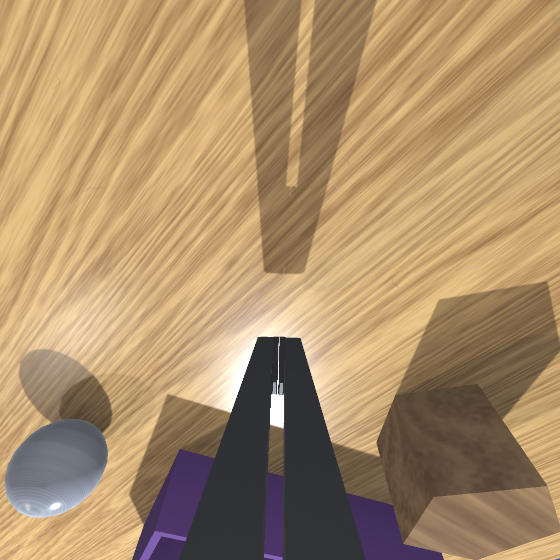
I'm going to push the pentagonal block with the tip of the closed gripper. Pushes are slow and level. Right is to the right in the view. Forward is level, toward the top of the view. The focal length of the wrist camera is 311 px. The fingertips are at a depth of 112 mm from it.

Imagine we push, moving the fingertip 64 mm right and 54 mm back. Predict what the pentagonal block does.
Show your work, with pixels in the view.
The push goes from (279, 342) to (422, 437).
In the view, it goes mostly right.
The center of mass is at (455, 468). Projected to the push's height, it's at (450, 456).
The push's line passes through the center of mass.
Pushing right, through the center of mass, slides it with almost no turn.
Answer: It slides along with almost no turn.

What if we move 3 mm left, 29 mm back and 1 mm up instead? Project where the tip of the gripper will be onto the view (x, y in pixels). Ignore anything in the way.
(270, 399)

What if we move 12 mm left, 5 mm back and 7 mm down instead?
(249, 339)

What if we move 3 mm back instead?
(279, 349)
